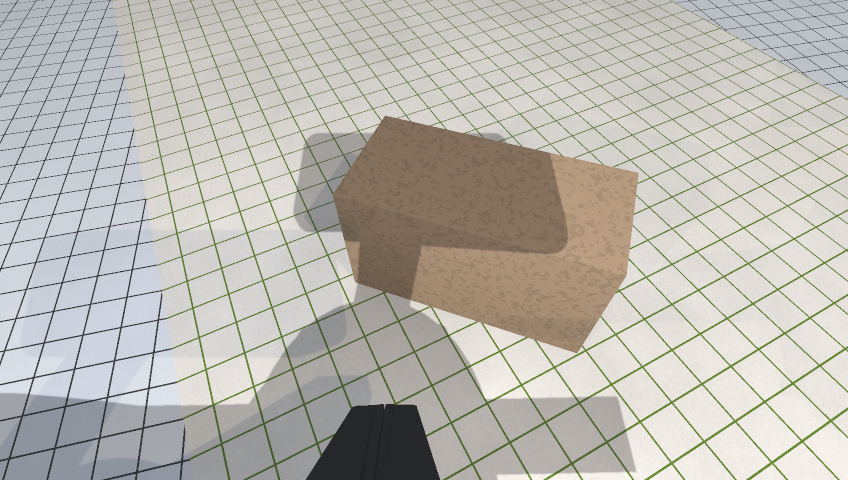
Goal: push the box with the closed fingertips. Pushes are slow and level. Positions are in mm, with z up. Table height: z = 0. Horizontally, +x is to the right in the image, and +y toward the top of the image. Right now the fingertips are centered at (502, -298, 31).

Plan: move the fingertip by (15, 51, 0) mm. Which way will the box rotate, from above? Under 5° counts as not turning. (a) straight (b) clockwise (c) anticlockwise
b
